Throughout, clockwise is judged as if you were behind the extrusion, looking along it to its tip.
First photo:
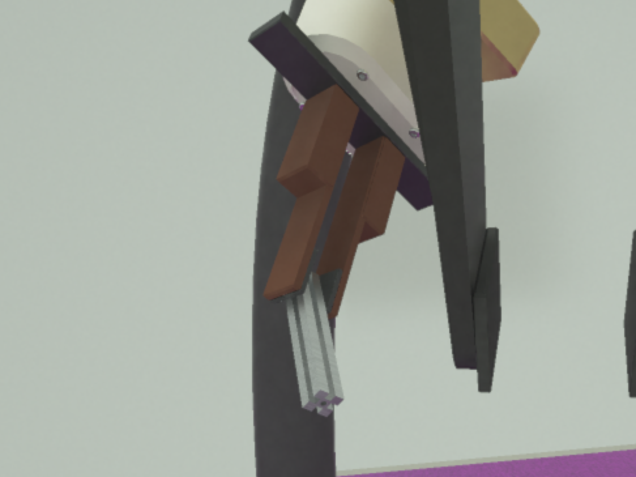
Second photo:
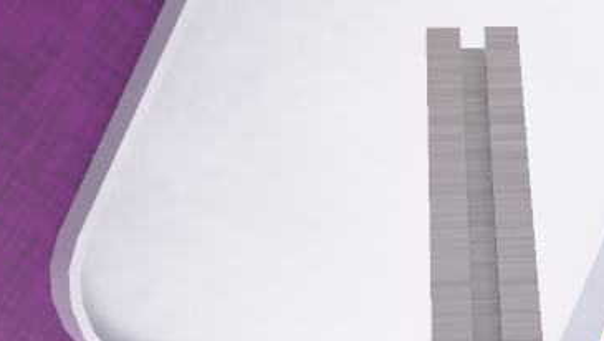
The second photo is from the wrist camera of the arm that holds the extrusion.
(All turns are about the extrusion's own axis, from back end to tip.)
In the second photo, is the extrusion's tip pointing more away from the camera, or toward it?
Away
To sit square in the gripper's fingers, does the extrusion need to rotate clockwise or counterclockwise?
Counterclockwise
